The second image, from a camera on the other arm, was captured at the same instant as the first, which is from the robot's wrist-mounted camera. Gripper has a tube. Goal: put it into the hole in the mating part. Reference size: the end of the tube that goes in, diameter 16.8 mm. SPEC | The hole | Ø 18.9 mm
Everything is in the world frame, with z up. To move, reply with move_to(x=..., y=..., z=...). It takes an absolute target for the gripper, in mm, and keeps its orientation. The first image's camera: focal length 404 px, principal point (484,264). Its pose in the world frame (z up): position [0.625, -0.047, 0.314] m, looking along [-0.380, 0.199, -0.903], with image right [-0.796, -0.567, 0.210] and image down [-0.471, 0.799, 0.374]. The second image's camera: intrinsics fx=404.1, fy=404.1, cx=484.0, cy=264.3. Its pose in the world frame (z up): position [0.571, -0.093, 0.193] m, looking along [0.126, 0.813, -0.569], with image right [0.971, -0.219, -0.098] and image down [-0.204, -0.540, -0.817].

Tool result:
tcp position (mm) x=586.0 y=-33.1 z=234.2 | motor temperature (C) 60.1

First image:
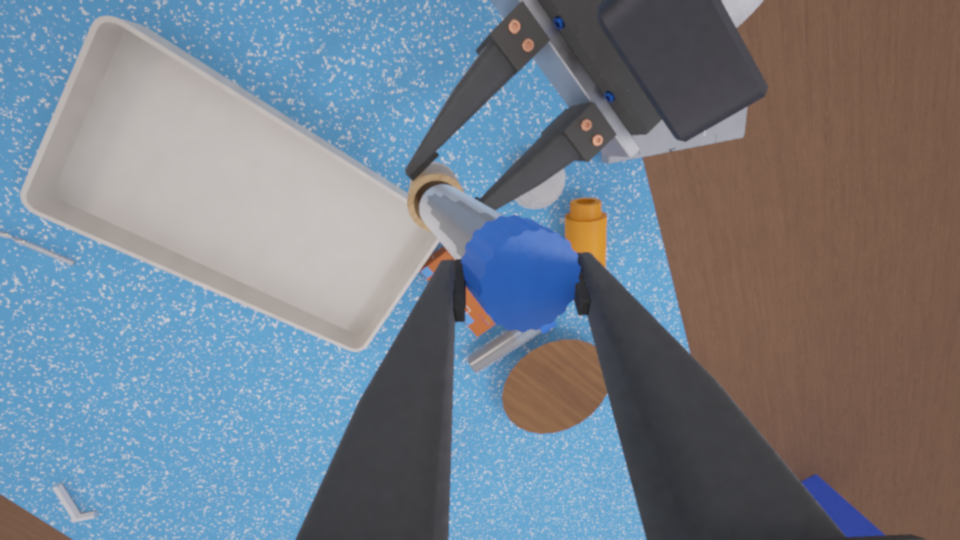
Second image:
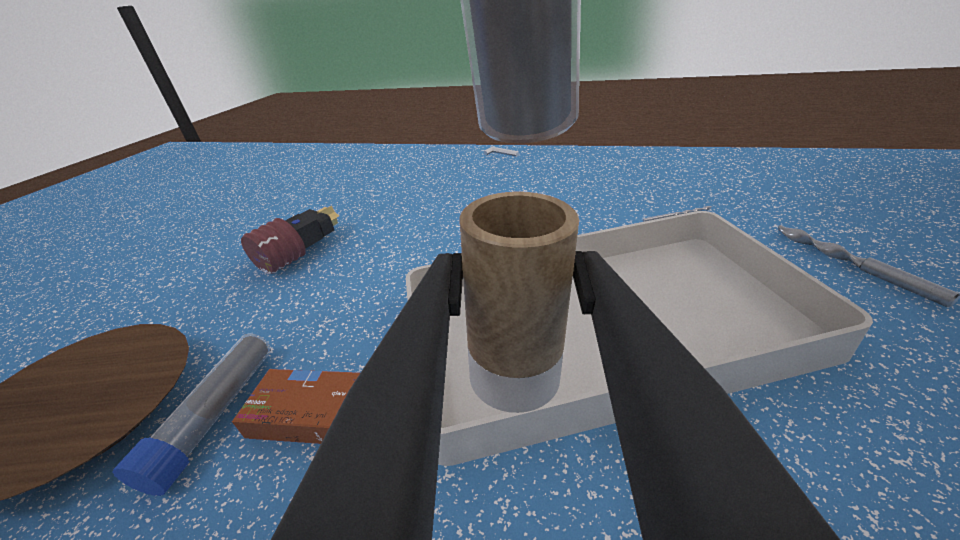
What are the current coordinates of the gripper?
x=586.0 y=-33.1 z=234.2
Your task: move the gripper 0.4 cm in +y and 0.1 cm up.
move_to(x=586.0, y=-29.1, z=235.2)
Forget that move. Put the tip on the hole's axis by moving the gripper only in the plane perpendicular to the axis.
move_to(x=585.6, y=-30.5, z=234.2)
